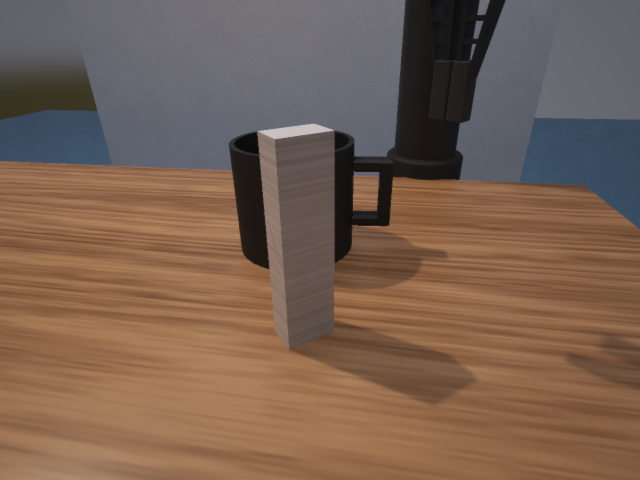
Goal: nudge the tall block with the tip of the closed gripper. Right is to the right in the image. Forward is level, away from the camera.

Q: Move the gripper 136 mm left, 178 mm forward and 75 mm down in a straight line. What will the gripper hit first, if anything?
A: The mug
